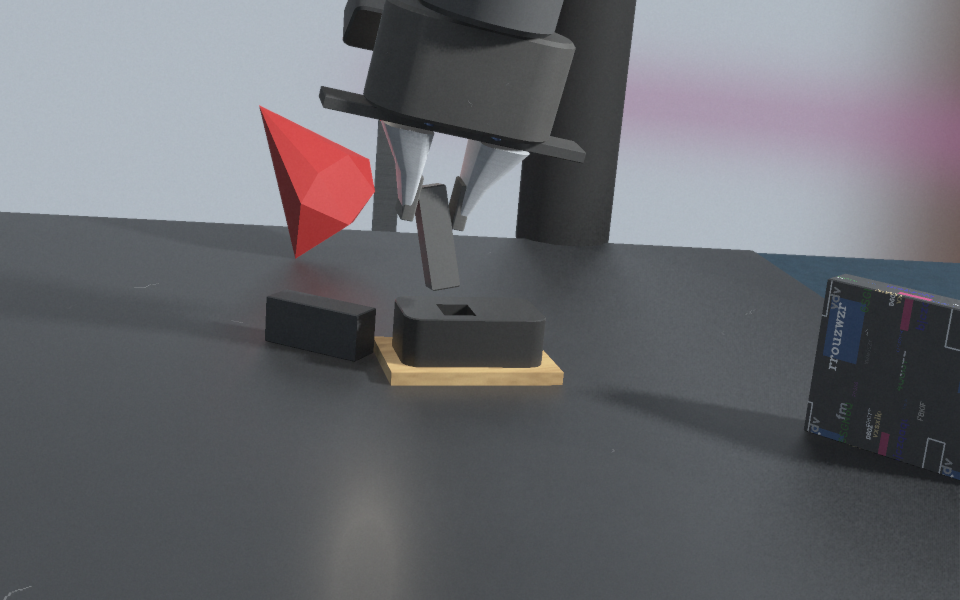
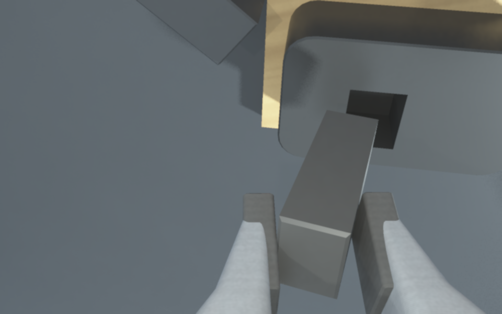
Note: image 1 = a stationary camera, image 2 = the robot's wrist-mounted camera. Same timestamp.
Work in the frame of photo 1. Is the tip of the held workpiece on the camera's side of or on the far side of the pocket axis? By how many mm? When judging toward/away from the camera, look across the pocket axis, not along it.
camera's side, 2 mm

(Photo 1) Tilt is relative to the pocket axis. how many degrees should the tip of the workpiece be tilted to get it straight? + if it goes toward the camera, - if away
-5.8°

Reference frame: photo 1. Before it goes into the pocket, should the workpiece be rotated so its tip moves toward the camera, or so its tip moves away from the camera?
It should be rotated so its tip moves away from the camera.

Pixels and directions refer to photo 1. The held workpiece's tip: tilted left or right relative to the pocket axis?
right

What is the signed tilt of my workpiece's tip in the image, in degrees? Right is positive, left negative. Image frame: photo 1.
12.5°

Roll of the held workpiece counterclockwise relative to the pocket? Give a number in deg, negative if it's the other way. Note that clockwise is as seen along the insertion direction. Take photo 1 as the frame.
0.0
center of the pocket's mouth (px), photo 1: (456, 309)
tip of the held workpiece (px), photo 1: (442, 287)
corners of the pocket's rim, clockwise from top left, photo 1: (436, 304), (467, 304), (476, 315), (444, 315)
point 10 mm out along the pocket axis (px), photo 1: (457, 291)
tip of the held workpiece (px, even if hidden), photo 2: (347, 141)
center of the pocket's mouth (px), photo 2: (372, 120)
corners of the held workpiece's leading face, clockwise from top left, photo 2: (329, 111), (375, 120), (364, 170), (321, 161)
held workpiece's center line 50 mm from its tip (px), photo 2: (310, 253)
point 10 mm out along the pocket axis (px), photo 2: (374, 140)
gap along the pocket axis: 12 mm
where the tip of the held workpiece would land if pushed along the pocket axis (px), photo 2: (346, 117)
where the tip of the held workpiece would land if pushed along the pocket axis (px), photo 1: (441, 309)

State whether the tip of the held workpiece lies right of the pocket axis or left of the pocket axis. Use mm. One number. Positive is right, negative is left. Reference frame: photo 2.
-8

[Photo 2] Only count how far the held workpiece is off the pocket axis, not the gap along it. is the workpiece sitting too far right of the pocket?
no
